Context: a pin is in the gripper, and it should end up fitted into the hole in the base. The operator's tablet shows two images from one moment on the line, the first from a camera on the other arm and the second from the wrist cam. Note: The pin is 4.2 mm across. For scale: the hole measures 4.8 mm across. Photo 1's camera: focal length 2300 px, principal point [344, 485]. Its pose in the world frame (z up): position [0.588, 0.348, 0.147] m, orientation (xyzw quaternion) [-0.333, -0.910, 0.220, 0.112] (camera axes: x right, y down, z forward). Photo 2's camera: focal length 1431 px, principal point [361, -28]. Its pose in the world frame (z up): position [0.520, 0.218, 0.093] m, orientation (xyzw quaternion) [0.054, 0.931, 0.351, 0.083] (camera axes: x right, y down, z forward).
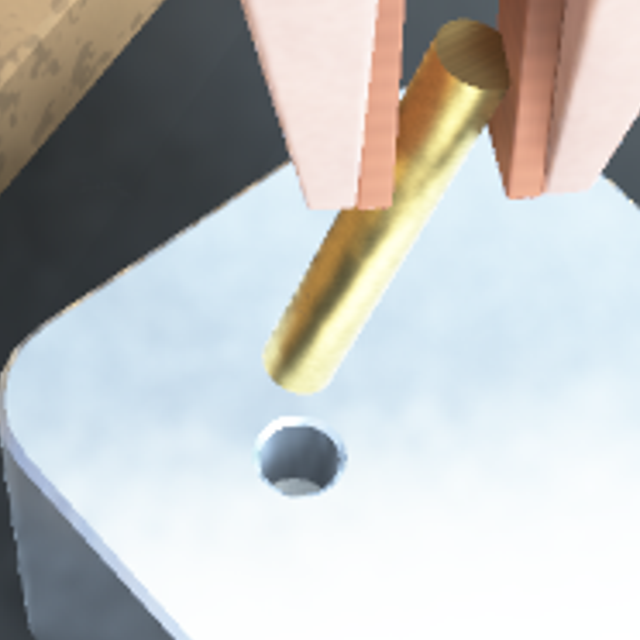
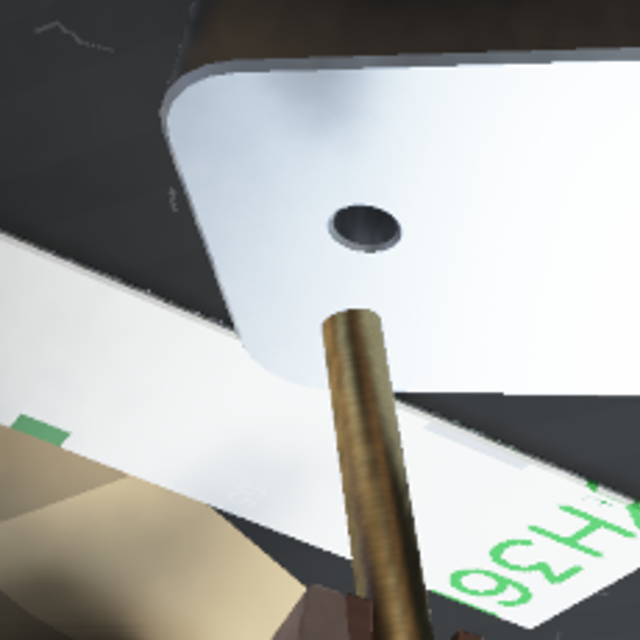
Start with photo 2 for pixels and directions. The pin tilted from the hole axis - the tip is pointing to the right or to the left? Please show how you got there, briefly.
Tip at [351, 323]
20 mm back along its center line: [396, 627]
If it were straight, that would be at [309, 614]
The difference has a component of 89.2 px to the right
At about 17.07 px/mm, that's 89.2 / 17.07 = 5.2 mm
Its tail end leans asin(5.2 / 20) = 15° that way, so its tip points to the left
Answer: Left
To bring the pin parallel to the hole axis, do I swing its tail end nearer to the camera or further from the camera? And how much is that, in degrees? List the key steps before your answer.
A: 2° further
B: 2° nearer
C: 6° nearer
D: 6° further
If it were straight, the pin would be seen about 56° from end-on
It's seen about 62° from end-on
Its tail end leans 62 - 56 = 6° further from the camera, so its tip points nearer to the camera
Answer: C
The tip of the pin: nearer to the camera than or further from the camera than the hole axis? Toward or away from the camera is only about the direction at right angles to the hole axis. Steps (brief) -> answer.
Photo 2: tip at [351, 323], hole at [364, 229]
Photo 1: tip at [297, 362], hole at [299, 456]
Let g be the gap along the axis, d the offset away from photo 2's camera, and s the offset to the right in photo 2
s ≈ 0.0 mm
In photo 2 it looks 6.5 mm out along the axis: 0.79 g + 0.61 d = 6.5
In photo 1 it looks 5.3 mm out along the axis: 0.49 g - 0.75 d + 0.44 s = 5.3
Solving: g = 9.1 mm, d = -1.1 mm
Answer: Nearer
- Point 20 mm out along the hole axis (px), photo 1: [315, 268]
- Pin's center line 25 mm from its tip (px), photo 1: [461, 81]
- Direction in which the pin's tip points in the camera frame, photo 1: [-0.33, 0.49, 0.81]
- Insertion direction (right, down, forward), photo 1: [-0.06, 0.48, 0.88]
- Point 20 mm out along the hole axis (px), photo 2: [328, 480]
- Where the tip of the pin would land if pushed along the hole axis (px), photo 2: [366, 219]
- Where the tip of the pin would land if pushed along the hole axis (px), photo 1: [291, 441]
